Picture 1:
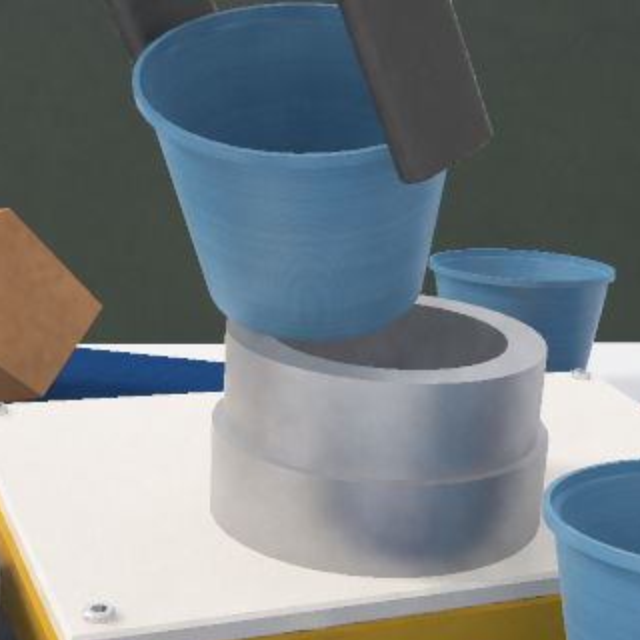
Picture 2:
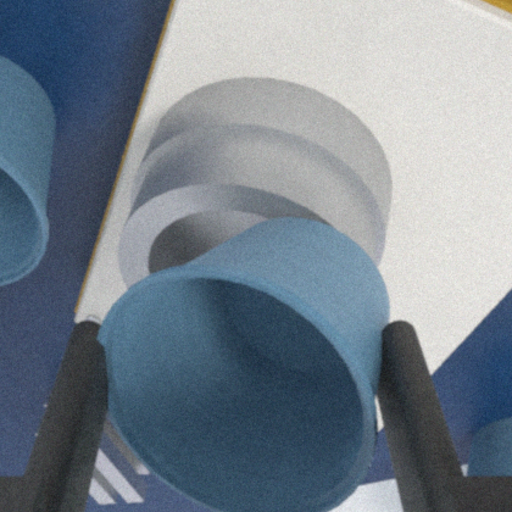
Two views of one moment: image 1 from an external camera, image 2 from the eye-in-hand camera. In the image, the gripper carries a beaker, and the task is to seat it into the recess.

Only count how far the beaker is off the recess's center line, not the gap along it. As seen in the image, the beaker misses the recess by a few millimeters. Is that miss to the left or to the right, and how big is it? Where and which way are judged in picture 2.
To the right, 13.9 mm
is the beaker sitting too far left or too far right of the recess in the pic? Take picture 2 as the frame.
too far right
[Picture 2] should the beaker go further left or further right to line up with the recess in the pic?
further left
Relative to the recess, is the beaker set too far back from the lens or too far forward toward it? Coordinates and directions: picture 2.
Too far forward toward the lens, 6.8 mm.
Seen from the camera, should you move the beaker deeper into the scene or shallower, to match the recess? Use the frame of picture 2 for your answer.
Deeper
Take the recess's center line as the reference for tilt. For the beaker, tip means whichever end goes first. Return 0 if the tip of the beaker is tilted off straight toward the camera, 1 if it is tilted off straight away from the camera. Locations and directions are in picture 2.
1
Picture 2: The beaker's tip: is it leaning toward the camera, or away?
away
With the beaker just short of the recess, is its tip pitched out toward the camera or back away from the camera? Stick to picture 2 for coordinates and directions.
Back away from the camera
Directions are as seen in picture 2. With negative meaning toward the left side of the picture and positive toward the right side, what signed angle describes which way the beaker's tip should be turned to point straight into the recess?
-13.9°
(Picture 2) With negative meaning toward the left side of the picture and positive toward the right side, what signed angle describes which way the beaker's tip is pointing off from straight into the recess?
+13.9°
